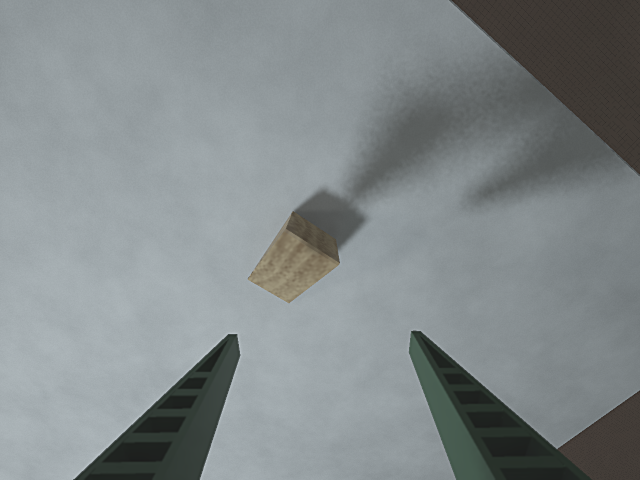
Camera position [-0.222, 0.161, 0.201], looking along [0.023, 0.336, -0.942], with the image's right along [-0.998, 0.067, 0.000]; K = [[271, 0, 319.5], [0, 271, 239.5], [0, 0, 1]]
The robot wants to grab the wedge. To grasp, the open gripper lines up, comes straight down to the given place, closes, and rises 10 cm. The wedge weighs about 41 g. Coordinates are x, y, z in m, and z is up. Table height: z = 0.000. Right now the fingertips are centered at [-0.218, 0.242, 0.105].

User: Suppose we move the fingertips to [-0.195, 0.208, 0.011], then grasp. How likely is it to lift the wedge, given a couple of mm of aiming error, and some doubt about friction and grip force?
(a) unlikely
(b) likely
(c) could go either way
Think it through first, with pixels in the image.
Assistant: Open fingertips: [235, 217] and [338, 215]
Their height above the table: 0.011 m
Way in: clear.
The fingers overlap it by 0.034 m from their tips.
They only catch its edge, so the first finger pushes it aside.
Answer: a
